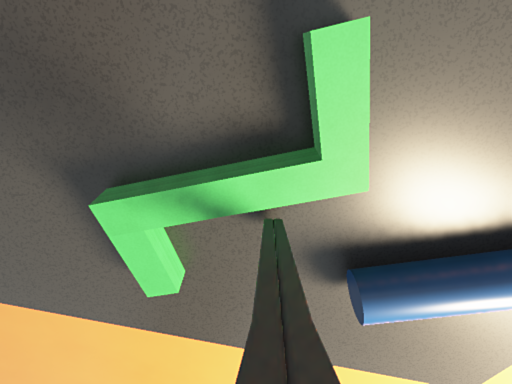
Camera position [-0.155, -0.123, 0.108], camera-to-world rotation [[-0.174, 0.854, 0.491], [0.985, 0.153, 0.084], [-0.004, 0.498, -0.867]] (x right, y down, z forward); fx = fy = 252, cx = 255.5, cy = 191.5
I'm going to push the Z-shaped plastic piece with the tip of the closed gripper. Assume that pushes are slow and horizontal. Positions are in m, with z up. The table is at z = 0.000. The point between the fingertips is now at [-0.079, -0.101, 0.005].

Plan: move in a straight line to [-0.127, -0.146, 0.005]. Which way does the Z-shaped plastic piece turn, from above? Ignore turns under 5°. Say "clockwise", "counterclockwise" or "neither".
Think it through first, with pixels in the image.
The push goes from [272, 225] to [186, 113].
In the image, it goes mostly up.
The center of mass is at [227, 189].
The push's line passes right of the center of mass.
Pushing up, right of the center of mass, turns it counterclockwise.
Answer: counterclockwise
